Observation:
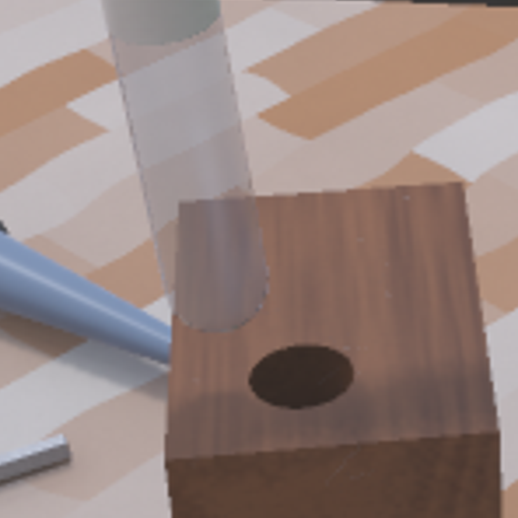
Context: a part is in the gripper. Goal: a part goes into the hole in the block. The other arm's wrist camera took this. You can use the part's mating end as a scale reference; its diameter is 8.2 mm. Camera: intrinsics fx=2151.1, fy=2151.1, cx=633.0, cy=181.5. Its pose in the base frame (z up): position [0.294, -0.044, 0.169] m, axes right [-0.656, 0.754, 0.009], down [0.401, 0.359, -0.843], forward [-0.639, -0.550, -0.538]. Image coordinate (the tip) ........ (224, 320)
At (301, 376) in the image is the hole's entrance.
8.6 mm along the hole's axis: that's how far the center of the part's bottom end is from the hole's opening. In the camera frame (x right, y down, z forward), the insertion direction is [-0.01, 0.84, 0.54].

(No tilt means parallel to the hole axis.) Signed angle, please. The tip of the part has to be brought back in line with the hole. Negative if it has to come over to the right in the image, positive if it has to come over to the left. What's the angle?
3.5°
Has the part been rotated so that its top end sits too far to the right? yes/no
no
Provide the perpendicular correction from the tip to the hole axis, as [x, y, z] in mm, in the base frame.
[-6.3, 1.3, 0.0]
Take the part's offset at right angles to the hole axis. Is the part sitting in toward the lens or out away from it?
in
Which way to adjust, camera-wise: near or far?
Far.
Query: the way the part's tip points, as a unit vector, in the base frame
[-0.08, 0.00, -1.00]
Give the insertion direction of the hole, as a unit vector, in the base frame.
[0.00, 0.00, -1.00]
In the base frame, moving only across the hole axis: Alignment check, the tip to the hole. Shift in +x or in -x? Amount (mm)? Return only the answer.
-x, 6.3 mm
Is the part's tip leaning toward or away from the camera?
It's leaning away from the camera.
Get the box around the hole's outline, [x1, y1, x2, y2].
[249, 344, 354, 408]
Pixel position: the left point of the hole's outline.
(248, 382)
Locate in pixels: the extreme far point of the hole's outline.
(297, 345)
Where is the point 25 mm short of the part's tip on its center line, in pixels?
(171, 58)
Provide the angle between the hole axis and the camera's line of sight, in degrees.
52.7°
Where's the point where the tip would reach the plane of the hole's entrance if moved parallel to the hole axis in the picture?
(233, 404)
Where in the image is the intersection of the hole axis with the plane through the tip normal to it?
(293, 292)
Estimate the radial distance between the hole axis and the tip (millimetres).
6.4 mm
